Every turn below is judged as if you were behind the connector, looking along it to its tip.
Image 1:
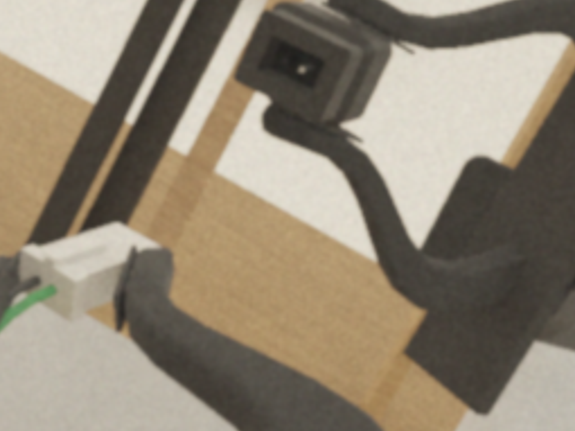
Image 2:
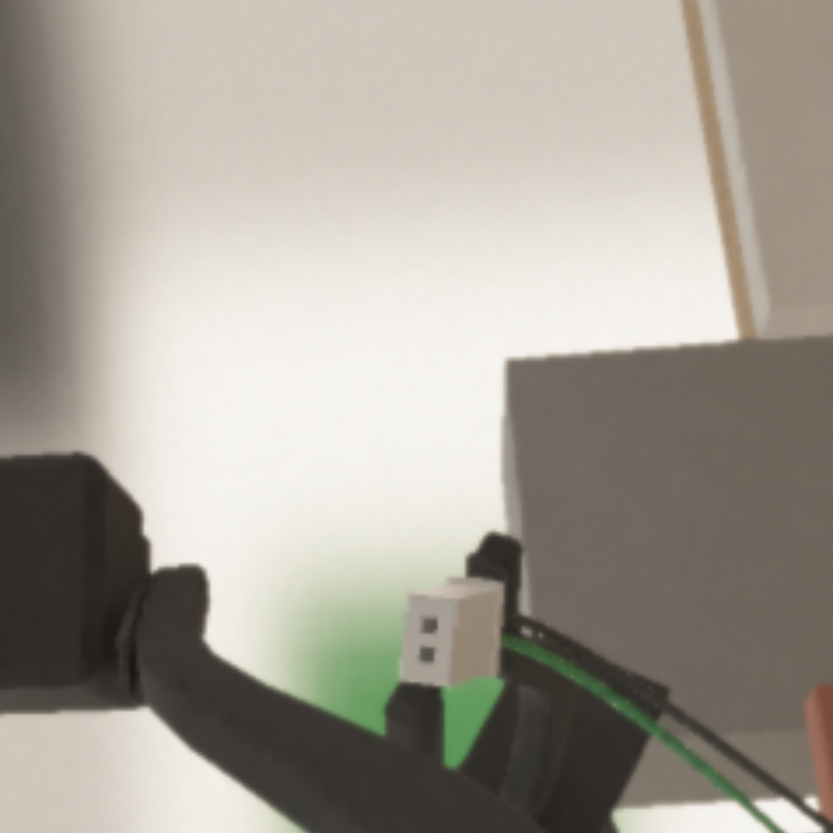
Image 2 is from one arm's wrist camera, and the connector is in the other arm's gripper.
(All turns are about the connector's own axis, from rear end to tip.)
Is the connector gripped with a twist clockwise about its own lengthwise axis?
Yes
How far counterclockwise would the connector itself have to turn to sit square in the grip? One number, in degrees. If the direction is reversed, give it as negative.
16
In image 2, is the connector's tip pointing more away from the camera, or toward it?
Toward
